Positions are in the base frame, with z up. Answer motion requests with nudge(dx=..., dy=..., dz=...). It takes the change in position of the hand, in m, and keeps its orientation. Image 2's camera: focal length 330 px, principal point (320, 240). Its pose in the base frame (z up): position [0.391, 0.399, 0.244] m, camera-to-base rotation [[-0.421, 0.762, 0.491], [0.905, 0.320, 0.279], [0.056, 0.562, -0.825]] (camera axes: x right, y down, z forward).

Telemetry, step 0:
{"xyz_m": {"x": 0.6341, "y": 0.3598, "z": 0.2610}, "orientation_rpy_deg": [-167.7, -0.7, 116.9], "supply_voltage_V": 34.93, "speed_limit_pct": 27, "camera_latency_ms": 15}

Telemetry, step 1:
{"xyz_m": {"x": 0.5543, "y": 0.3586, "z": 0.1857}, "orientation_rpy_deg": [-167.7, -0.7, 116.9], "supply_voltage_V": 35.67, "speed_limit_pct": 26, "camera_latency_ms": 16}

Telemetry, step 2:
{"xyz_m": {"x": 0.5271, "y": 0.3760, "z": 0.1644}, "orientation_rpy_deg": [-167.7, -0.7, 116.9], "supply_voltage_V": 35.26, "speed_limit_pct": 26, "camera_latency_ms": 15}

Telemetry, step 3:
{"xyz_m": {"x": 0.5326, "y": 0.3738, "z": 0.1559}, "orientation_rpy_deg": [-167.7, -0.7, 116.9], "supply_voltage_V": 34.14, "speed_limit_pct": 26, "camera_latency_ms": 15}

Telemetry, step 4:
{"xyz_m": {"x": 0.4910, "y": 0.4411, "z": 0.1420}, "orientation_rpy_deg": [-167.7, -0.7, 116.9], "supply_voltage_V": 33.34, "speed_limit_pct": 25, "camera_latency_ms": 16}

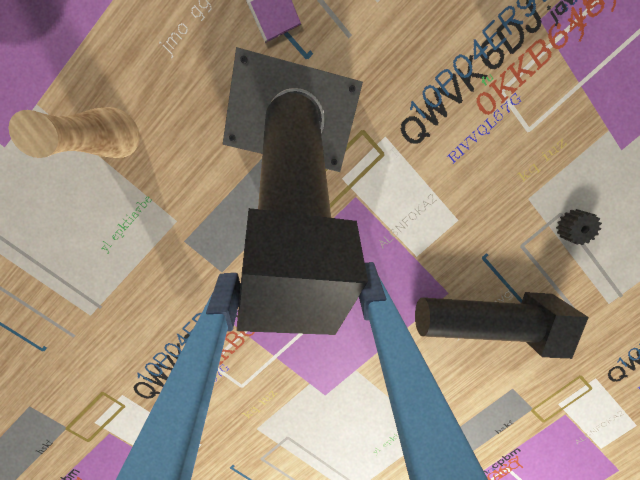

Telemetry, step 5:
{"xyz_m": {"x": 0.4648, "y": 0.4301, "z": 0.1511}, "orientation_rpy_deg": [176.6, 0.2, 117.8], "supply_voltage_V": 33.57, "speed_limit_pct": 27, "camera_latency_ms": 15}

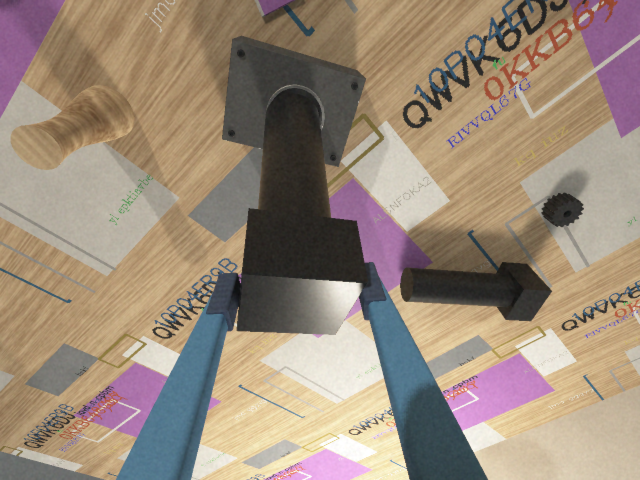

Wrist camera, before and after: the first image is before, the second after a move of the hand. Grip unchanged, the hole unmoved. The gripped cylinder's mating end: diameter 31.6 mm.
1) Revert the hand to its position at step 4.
nudge(dx=0.0262, dy=0.0110, dz=-0.0091)

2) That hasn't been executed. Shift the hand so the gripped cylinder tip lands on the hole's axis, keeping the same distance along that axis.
nudge(dx=-0.0007, dy=0.0015, dz=0.0000)
